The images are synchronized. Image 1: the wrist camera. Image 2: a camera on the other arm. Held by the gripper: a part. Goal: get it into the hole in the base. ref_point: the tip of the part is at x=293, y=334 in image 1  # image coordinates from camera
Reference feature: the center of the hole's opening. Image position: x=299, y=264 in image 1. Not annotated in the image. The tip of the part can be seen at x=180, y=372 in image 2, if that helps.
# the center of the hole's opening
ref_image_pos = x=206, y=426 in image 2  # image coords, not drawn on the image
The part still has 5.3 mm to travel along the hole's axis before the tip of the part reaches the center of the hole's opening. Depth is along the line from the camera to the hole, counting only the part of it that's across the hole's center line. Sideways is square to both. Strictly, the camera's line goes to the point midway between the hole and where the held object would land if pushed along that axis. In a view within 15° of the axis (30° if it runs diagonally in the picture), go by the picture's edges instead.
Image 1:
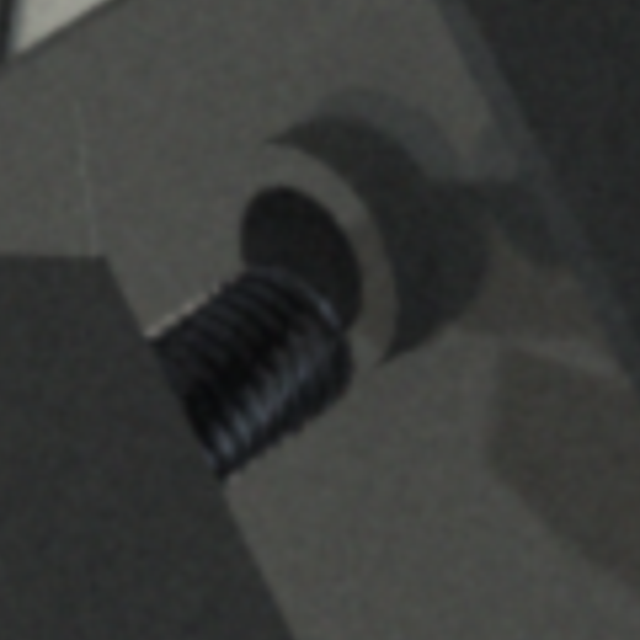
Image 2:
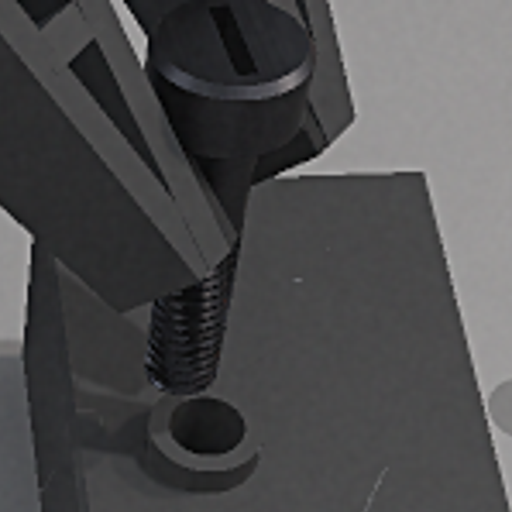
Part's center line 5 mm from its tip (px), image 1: x=226, y=381
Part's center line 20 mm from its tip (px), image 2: x=206, y=205
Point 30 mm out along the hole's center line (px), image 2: x=256, y=197
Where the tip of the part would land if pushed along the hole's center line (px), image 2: x=173, y=408
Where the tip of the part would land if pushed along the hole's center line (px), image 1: x=365, y=296
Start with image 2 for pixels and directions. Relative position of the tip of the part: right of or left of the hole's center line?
Left
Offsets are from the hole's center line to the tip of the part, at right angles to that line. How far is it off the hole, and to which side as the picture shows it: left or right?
4.0 mm to the left
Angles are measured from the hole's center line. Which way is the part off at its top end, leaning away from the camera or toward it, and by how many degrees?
Away from the camera, 5°
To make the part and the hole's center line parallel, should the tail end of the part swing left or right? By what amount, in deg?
1° right
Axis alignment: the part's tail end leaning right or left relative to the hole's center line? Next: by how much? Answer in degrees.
1° left
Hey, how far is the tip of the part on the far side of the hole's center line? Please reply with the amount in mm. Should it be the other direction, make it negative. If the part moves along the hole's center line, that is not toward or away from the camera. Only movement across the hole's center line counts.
1.7
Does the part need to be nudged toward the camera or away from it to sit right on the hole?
Toward it
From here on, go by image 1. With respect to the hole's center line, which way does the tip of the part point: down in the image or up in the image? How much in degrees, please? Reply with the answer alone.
5° up
